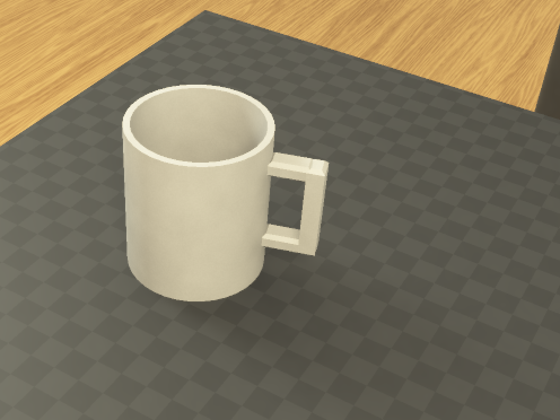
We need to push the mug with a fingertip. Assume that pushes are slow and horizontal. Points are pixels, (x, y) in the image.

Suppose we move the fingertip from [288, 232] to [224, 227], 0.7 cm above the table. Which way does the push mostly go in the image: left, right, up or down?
left

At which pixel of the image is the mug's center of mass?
[208, 203]

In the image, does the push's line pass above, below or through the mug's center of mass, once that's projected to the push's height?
Above it

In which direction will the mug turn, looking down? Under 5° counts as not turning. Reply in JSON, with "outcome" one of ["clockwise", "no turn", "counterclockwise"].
{"outcome": "counterclockwise"}
